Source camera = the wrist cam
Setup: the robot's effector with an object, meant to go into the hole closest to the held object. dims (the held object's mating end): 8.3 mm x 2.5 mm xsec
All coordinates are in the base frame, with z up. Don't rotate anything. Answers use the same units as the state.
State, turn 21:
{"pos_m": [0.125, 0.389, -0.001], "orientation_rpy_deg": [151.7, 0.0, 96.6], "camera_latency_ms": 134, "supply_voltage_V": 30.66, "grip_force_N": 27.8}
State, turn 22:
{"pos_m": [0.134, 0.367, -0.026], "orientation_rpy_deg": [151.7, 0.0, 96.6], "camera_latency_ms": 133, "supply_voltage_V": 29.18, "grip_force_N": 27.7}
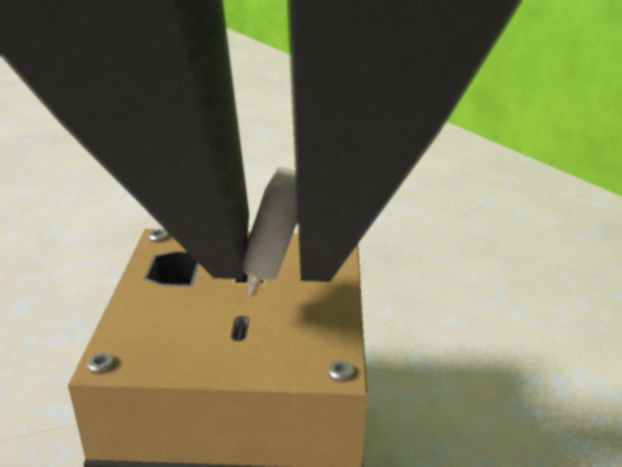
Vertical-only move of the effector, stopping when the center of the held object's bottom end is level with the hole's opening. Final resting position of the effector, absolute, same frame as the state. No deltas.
[0.134, 0.367, -0.037]
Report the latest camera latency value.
133 ms
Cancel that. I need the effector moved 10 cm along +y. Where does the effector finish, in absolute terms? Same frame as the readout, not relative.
[0.134, 0.467, -0.026]
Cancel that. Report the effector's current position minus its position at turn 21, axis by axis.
[0.009, -0.022, -0.025]
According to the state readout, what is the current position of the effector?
[0.134, 0.367, -0.026]
